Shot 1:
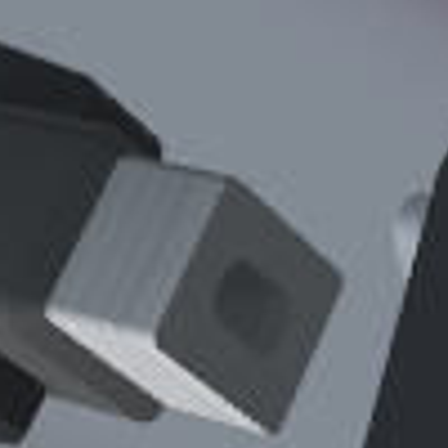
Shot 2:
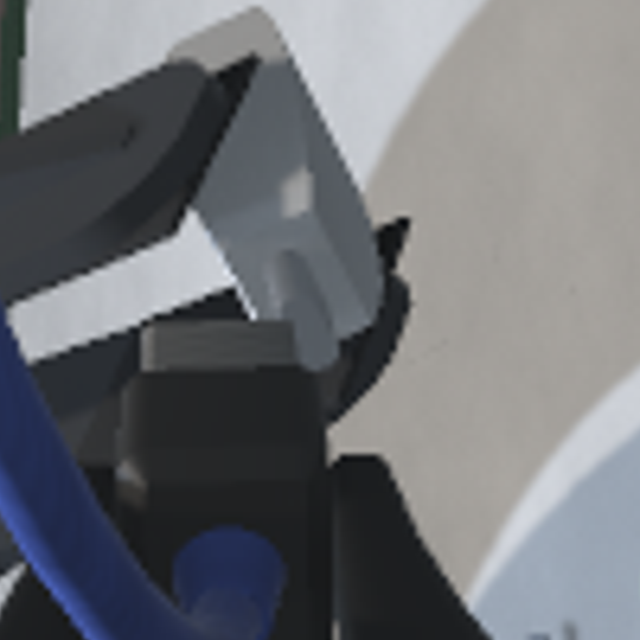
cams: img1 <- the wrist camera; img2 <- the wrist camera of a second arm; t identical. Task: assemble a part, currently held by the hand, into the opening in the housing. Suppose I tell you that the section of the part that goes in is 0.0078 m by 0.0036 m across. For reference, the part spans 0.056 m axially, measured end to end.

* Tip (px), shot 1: [414, 244]
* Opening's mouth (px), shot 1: [254, 308]
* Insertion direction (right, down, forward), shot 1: [-0.85, -0.09, 0.51]
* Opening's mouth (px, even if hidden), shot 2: [222, 409]
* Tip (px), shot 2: [308, 334]
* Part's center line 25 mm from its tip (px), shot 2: [274, 199]
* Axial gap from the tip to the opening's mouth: 7.9 mm
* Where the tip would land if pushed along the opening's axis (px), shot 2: [313, 378]
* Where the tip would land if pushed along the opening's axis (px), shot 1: [317, 223]
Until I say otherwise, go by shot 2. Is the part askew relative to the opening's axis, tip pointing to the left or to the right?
Right
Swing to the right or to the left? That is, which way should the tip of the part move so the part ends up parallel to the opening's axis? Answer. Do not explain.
Left
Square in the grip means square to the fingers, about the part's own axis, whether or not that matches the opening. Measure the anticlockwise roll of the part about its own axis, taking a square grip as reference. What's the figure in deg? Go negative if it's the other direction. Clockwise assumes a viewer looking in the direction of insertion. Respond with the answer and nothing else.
15
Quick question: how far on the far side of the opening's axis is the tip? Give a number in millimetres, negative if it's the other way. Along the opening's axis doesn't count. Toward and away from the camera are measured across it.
-2.1
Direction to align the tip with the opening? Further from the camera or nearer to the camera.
Further
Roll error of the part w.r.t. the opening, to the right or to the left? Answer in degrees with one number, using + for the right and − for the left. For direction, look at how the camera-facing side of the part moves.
-23
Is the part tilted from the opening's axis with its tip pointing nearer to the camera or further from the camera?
Further
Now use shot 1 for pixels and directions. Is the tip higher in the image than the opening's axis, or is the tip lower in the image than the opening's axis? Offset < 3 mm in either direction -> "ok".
Higher
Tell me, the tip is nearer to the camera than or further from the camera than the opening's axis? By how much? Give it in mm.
4.5 mm further
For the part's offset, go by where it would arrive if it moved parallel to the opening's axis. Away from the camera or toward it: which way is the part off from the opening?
away
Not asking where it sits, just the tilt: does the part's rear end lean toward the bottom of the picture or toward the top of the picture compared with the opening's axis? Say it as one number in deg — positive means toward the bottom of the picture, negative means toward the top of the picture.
5
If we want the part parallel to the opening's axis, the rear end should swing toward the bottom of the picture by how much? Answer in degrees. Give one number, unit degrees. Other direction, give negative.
-5
